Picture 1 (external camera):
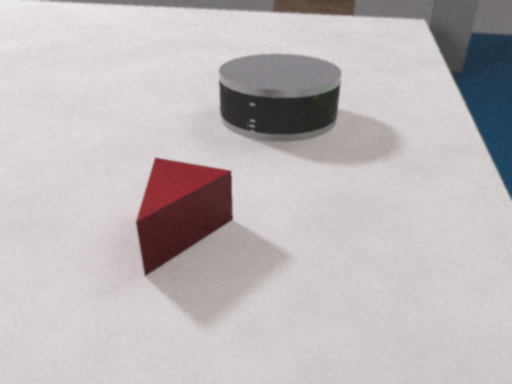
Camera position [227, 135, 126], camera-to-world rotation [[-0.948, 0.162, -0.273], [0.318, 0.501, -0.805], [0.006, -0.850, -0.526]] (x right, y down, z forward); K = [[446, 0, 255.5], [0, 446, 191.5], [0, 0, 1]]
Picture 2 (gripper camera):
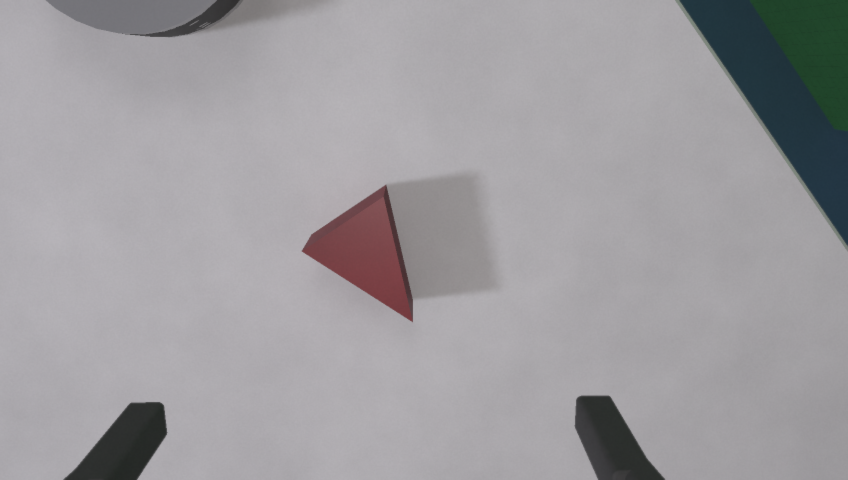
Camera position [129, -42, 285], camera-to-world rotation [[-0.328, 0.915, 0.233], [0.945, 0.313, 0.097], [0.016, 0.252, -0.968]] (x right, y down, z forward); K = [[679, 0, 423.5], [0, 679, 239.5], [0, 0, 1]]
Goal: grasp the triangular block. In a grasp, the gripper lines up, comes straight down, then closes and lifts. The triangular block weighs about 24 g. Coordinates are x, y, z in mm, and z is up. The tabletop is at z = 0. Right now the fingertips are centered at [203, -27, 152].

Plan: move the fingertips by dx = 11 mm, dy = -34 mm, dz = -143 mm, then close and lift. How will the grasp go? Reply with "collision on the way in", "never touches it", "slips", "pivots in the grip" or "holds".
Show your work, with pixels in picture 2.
Open fingertips: [198, 245] and [411, 243]
Their height above the table: 9 mm
Way in: clear.
The fingers overlap it by 19 mm from their tips.
Width at the pads: 37 mm
Once gripped, the pads press on it head-on.
Weight: about 24 g
Center of mass: [368, 248], 7 mm horizontally from the middle of where it's gripped
The pads can hold that.
Answer: holds
